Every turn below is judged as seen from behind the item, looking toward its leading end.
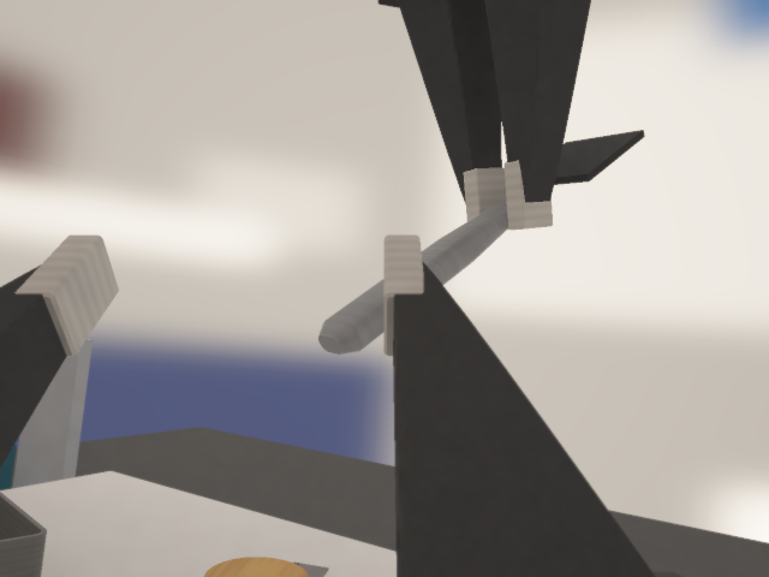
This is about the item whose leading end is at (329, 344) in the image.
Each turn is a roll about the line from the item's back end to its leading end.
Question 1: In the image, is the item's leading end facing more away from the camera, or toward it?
toward
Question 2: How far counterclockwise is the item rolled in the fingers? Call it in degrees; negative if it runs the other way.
+4
